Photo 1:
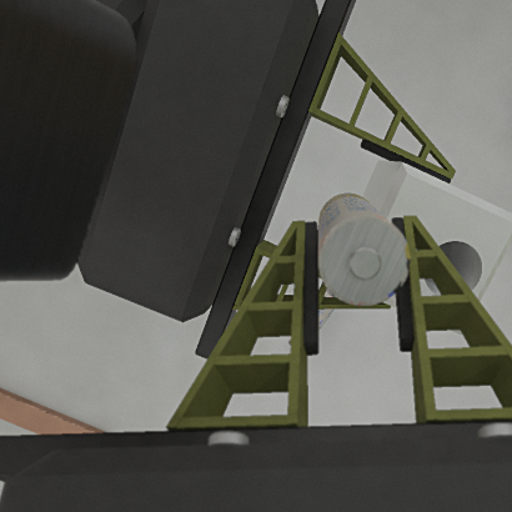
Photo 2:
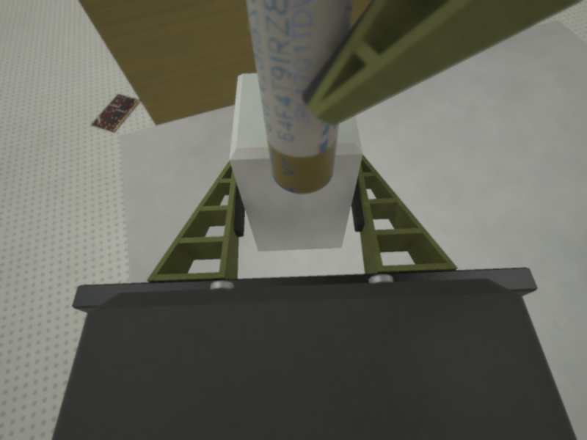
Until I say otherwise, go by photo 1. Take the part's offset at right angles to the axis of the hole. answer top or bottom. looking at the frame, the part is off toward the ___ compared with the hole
top
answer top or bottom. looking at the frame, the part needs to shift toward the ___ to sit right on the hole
bottom
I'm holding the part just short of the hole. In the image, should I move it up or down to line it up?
down
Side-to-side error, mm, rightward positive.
-27.1 mm
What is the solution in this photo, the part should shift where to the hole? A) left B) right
B
